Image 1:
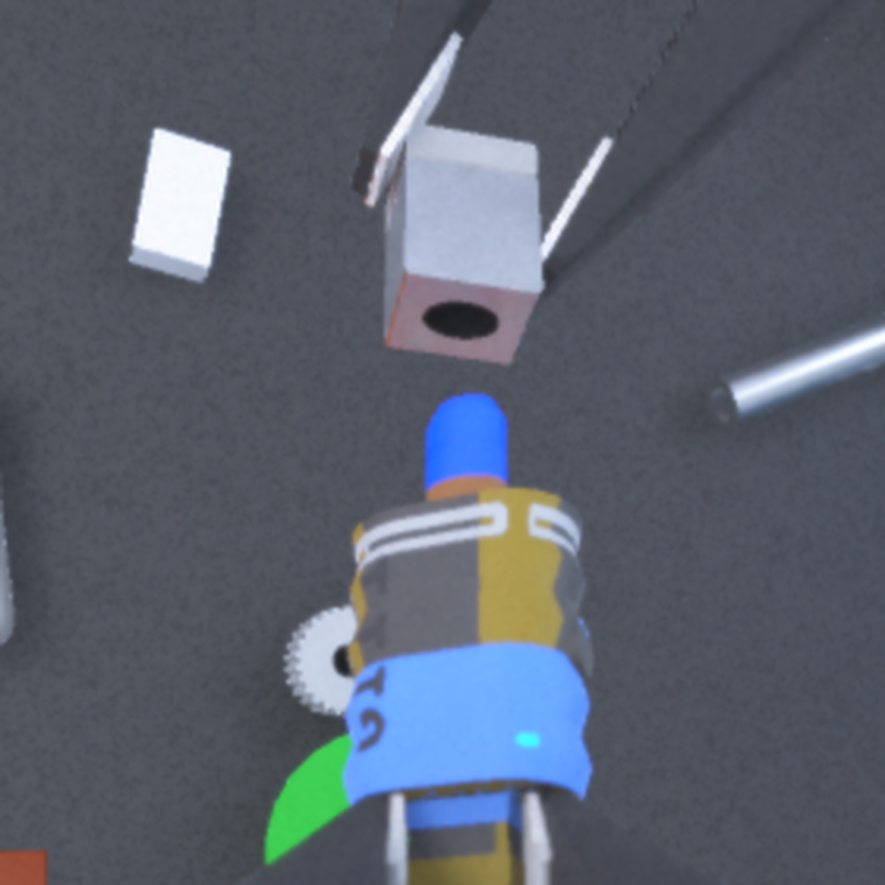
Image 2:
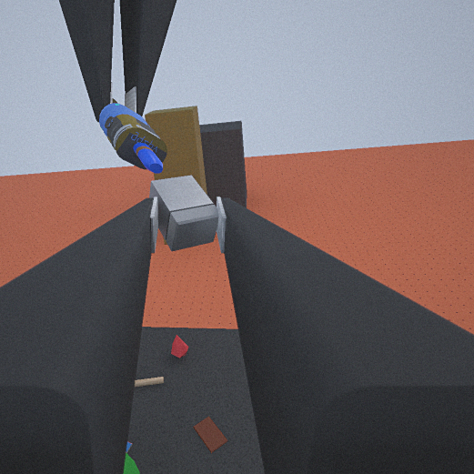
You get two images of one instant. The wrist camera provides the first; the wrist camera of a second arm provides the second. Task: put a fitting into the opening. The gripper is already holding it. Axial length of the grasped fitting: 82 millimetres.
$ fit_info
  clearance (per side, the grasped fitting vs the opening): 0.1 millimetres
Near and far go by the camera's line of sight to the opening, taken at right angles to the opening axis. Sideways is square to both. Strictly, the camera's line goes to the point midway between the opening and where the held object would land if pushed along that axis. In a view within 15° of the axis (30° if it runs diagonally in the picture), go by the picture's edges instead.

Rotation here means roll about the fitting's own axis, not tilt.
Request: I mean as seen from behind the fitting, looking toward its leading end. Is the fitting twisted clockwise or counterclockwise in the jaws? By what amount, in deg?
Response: Counterclockwise, 20°
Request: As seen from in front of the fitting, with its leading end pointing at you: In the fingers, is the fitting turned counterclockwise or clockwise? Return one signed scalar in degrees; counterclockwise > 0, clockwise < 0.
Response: -20
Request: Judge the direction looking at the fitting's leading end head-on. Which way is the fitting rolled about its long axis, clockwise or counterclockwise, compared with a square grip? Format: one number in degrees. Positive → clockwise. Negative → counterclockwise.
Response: 20
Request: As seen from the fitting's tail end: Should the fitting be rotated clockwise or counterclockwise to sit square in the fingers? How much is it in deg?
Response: Clockwise, 20°
